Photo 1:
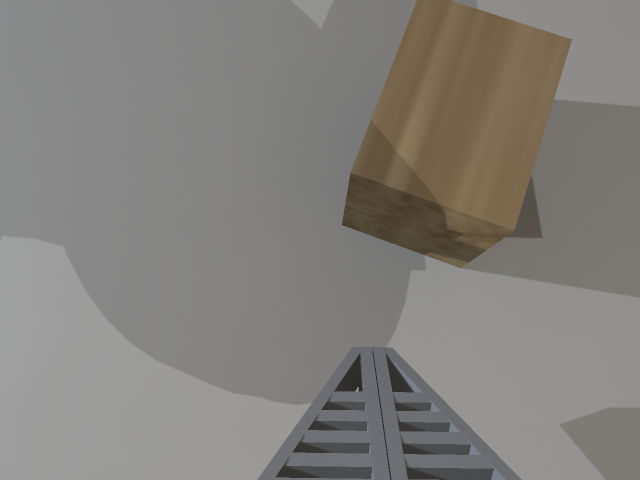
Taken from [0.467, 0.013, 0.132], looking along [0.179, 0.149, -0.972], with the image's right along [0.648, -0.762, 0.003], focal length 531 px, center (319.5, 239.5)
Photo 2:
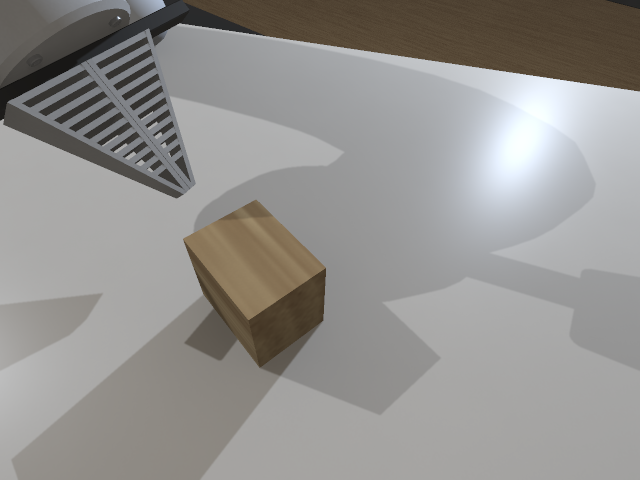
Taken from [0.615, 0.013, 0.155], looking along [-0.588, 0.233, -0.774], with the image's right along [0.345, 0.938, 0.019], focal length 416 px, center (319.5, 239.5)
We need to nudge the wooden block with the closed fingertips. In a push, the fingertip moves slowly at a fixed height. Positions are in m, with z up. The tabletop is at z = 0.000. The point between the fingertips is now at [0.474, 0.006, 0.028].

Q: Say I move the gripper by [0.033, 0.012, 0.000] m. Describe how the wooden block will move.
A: It slides along with almost no turn.
